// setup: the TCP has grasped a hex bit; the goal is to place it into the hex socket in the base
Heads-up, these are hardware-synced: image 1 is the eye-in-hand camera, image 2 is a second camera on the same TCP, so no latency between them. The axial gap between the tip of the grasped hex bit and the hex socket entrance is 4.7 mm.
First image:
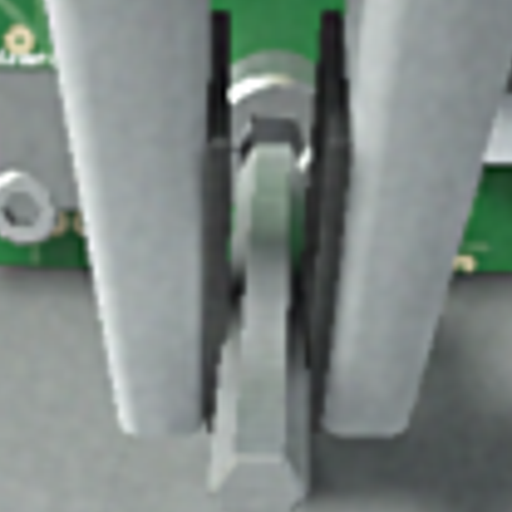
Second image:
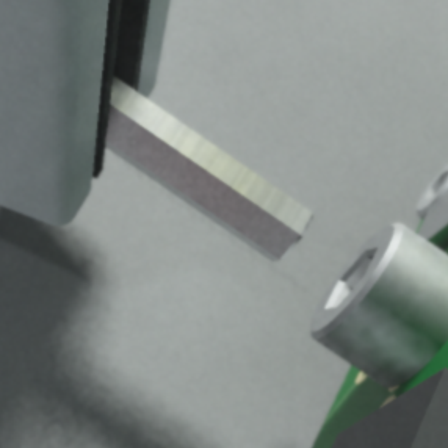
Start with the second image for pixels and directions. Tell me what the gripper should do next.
It's lined up and straight, so push it straight in.

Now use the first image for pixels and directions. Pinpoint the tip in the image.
(271, 174)

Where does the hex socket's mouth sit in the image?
(272, 150)

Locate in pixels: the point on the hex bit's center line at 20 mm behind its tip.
(266, 301)

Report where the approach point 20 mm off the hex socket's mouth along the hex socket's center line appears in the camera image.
(268, 269)

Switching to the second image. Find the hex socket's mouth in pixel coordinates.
(351, 278)

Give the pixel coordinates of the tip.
(295, 239)

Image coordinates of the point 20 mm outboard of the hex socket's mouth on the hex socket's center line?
(112, 116)

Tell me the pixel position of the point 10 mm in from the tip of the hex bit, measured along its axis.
(176, 158)

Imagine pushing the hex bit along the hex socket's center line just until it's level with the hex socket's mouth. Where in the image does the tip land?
(351, 277)

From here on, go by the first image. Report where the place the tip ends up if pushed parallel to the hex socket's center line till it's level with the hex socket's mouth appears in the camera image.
(272, 149)
